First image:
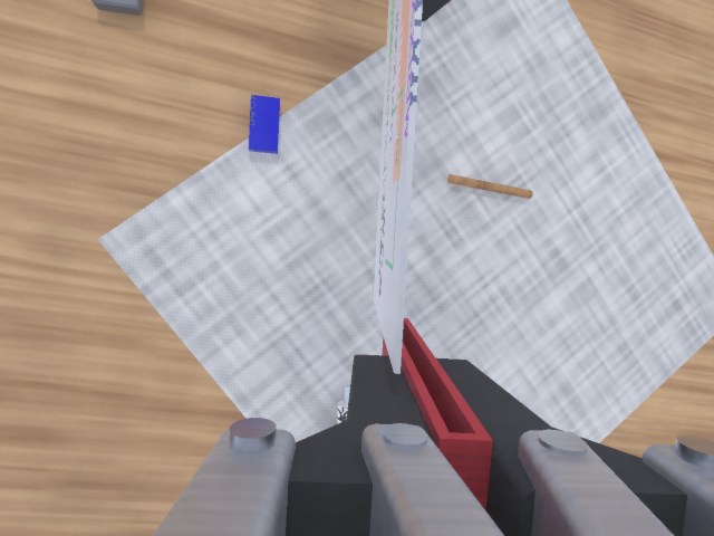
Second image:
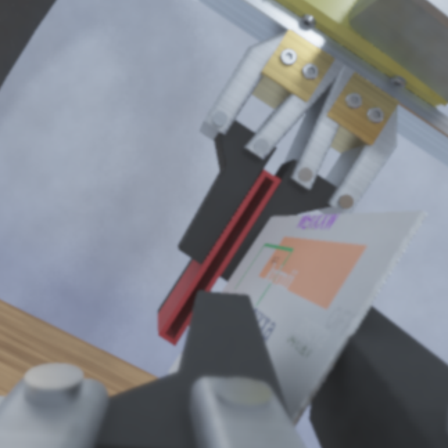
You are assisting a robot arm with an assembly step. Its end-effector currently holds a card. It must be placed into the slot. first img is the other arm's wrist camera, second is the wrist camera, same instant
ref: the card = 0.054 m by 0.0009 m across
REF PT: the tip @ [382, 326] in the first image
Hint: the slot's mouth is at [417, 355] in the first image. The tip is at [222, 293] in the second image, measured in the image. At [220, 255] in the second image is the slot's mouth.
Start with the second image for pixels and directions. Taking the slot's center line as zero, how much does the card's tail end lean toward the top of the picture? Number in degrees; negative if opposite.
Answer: -1
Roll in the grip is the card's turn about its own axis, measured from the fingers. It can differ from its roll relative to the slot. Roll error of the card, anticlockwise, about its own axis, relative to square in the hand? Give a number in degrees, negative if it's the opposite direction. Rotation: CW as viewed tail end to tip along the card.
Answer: -30
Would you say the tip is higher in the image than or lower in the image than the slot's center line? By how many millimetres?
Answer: Lower, 10.8 mm
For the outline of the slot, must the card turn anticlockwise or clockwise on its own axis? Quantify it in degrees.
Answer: Anticlockwise, 1°
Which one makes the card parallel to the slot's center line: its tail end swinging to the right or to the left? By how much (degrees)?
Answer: Left, 1°
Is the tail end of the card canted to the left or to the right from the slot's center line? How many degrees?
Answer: Right, 1°
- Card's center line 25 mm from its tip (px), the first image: [389, 202]
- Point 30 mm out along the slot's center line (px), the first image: [431, 190]
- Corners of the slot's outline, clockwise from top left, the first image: [390, 318], [403, 319], [476, 433], [449, 432]
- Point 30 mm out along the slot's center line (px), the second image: [236, 262]
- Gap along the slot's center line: 2.8 mm
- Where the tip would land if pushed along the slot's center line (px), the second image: [220, 292]
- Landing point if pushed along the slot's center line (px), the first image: [381, 339]
